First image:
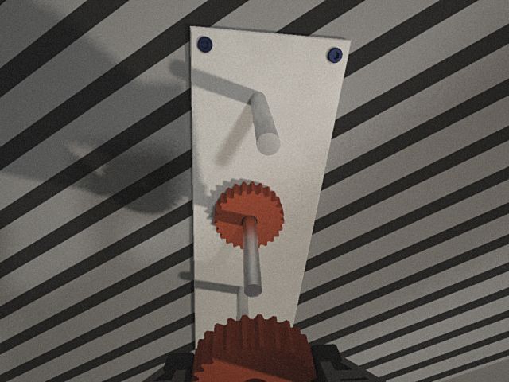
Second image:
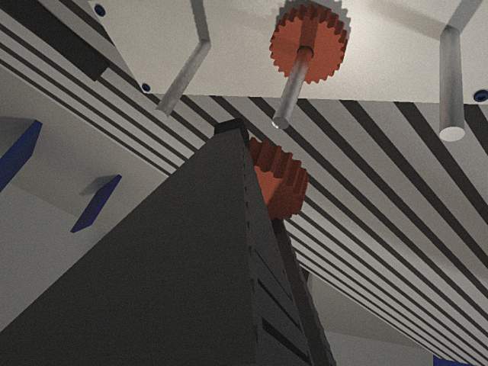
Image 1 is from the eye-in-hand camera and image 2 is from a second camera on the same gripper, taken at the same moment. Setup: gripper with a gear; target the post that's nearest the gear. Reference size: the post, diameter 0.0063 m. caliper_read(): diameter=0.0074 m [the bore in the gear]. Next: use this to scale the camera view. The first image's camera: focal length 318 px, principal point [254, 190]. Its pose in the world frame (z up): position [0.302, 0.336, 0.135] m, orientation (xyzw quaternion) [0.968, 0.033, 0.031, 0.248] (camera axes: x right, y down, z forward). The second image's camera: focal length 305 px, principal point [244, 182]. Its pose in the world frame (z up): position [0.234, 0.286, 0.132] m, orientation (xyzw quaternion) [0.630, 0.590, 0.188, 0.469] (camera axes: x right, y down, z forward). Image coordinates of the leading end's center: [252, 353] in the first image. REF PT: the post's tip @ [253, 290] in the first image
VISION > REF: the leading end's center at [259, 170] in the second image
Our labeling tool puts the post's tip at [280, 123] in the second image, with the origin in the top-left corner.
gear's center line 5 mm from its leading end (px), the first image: [253, 370]
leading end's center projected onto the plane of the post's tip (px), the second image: [277, 121]
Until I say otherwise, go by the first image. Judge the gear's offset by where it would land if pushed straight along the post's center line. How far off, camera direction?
0.9 mm too far from the camera.
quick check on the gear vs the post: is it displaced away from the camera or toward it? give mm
away from the camera, 0.9 mm
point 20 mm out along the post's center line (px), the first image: [255, 343]
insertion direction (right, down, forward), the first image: [-0.04, -0.48, 0.88]
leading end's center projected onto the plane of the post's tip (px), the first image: [250, 292]
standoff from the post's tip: 22.5 mm
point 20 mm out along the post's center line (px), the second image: [264, 166]
